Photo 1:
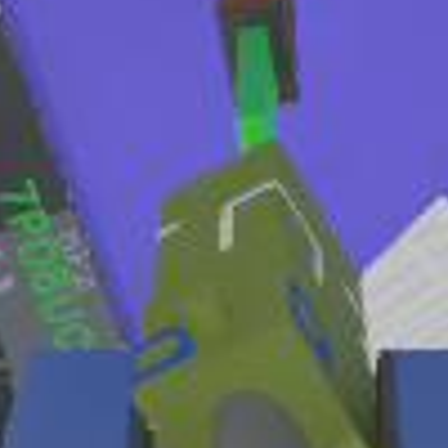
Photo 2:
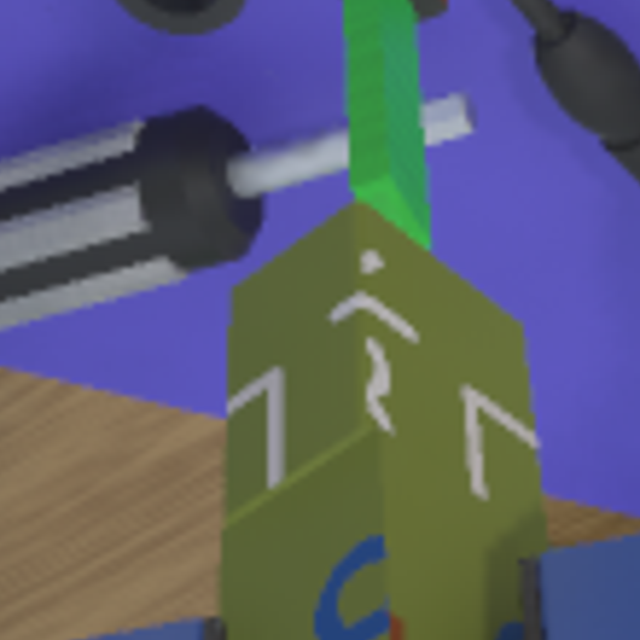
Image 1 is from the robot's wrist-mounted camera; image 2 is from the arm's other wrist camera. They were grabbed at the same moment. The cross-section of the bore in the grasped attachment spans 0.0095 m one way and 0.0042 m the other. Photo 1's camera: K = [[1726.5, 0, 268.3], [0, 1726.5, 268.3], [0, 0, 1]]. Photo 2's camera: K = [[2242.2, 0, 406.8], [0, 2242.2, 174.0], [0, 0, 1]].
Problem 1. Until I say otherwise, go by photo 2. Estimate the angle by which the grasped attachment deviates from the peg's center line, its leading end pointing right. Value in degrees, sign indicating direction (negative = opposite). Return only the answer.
0.0

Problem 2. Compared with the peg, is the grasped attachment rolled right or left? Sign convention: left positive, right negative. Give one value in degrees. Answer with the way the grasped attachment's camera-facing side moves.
19.0

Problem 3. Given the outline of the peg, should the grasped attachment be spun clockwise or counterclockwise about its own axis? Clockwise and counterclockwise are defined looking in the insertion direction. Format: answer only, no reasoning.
clockwise

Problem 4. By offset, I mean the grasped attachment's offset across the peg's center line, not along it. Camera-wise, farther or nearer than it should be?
Nearer

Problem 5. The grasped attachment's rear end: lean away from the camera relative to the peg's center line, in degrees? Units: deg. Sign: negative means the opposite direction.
0.0

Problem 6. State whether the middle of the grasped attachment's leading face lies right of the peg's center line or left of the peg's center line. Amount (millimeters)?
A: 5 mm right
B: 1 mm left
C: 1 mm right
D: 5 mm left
B
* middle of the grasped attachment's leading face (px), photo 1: (262,239)
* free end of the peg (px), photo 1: (256,155)
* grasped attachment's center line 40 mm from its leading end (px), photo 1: (262,431)
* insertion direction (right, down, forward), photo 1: [0.00, -0.42, 0.91]
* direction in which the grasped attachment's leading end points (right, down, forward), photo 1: [0.00, -0.42, 0.91]
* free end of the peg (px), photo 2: (392,225)
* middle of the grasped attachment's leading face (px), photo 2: (377,309)
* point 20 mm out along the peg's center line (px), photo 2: (402,402)
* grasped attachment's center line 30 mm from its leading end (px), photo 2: (392,623)
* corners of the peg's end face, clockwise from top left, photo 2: (363,199), (384,192), (420,250), (399,257)
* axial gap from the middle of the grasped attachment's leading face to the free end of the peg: 14 mm
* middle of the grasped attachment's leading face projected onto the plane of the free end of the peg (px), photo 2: (372,191)
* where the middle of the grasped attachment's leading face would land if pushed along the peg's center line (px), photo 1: (262,189)
